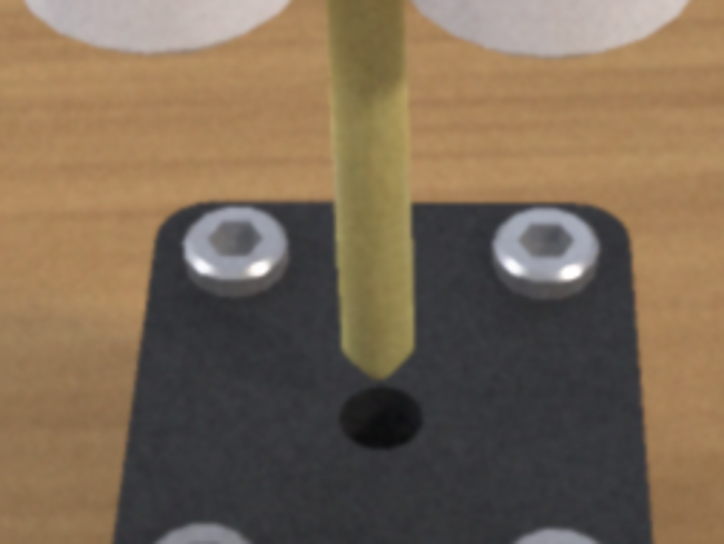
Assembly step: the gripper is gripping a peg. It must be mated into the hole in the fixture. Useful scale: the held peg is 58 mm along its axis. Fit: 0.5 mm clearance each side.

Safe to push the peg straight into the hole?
Yes. It's lined up and straight, so push it straight in.
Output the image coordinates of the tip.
[378, 371]
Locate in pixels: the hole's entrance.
[381, 417]
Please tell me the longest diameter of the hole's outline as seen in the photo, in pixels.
84 px
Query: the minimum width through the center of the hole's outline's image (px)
63 px
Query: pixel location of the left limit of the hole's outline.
[339, 418]
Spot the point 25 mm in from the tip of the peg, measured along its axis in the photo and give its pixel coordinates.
[366, 39]
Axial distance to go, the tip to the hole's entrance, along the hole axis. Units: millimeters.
3.9 mm
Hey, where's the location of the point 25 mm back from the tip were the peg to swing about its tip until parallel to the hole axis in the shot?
[368, 41]
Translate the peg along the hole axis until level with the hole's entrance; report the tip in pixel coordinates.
[380, 415]
